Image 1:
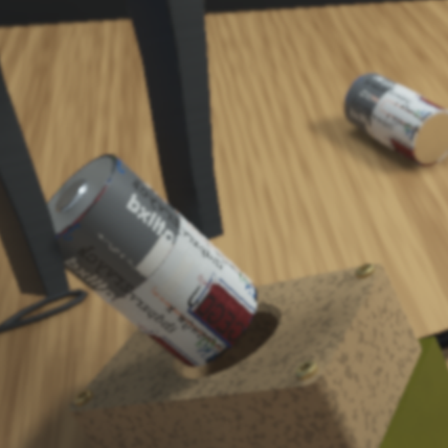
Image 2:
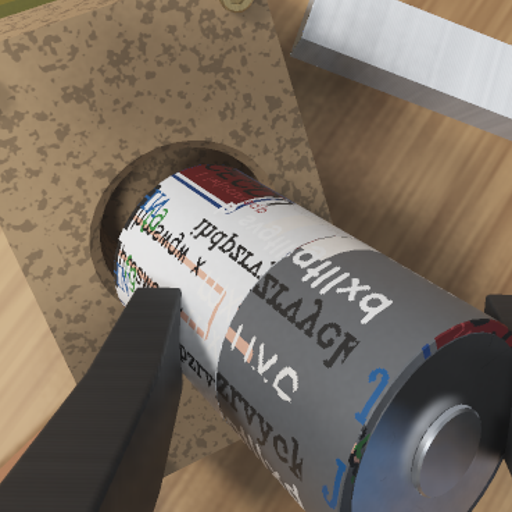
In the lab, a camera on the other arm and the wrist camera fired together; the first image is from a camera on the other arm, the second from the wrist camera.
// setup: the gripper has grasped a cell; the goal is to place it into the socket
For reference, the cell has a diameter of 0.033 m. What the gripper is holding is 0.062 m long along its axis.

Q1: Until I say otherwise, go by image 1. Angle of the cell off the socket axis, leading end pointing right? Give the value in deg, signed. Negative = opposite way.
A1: 17
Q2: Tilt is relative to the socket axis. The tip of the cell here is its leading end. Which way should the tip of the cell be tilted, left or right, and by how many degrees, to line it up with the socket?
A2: Left, 17 degrees
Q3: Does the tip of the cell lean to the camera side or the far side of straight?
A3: It leans to the far side, by 8°.
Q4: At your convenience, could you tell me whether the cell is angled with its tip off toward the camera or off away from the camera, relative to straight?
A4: Away
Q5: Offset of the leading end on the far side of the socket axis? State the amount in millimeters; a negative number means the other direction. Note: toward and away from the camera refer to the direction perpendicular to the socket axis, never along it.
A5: 0.0
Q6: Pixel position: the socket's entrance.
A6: (226, 339)
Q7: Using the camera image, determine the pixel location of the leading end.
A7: (217, 322)
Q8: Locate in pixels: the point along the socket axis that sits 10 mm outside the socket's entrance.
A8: (212, 313)
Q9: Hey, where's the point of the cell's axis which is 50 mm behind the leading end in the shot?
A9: (101, 222)
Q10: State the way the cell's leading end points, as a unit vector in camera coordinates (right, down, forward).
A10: [0.60, 0.63, 0.49]
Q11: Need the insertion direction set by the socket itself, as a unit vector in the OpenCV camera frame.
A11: [0.42, 0.84, 0.35]
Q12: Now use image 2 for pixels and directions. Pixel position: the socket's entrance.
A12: (189, 232)
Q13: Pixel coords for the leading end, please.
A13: (195, 247)
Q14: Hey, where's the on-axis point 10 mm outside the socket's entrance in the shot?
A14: (199, 255)
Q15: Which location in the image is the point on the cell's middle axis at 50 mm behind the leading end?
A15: (380, 396)
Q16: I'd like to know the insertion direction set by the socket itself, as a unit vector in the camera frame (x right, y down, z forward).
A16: [-0.31, -0.24, 0.92]
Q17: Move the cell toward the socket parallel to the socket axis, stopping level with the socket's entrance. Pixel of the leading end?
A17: (189, 232)
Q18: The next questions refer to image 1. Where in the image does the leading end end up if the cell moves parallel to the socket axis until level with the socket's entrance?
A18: (226, 339)
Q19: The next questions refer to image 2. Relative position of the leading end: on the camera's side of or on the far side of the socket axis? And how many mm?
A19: 0.0 mm
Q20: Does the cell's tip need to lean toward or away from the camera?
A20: It needs to lean away from the camera.
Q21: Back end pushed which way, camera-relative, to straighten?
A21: Toward the camera.
